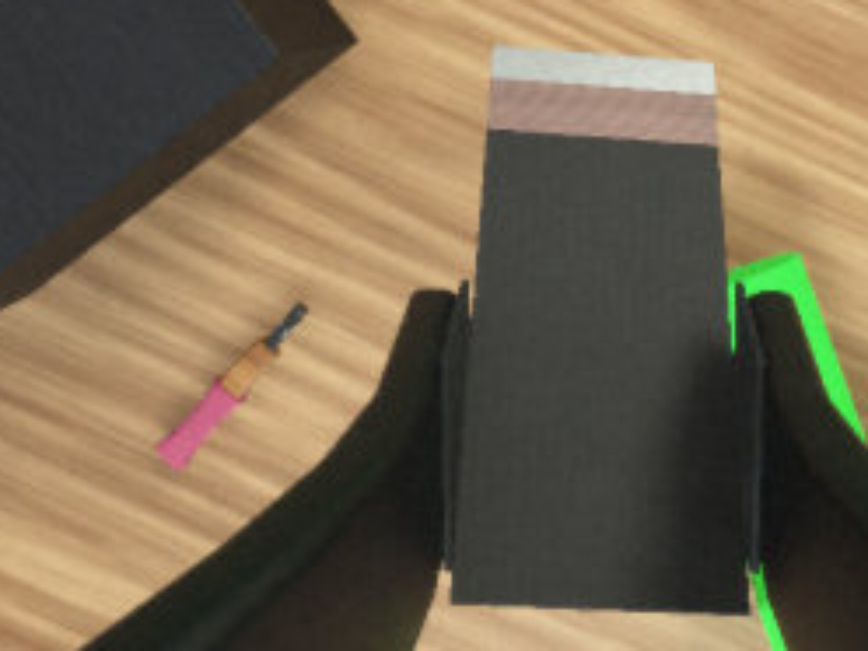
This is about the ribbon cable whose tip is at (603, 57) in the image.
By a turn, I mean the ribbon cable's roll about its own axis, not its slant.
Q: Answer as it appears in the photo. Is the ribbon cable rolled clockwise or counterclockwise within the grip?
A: Clockwise
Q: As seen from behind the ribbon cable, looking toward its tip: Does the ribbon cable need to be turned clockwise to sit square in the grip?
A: No
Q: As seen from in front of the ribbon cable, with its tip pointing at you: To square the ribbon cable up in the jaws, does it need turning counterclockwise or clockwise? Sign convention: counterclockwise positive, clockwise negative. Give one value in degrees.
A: -7
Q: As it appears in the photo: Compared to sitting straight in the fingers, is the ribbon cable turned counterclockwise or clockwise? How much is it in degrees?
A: 7° clockwise
